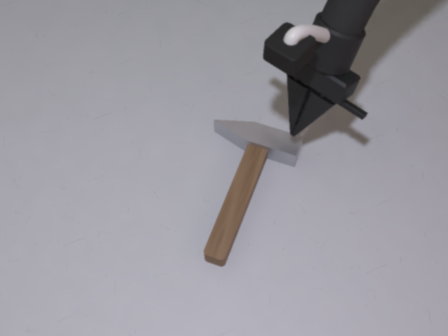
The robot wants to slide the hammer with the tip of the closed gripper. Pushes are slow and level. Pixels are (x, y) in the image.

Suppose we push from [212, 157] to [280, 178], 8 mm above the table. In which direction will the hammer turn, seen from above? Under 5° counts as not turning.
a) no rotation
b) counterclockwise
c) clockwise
b

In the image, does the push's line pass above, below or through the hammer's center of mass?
Below it

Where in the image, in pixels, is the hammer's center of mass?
[262, 146]

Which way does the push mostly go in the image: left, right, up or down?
right
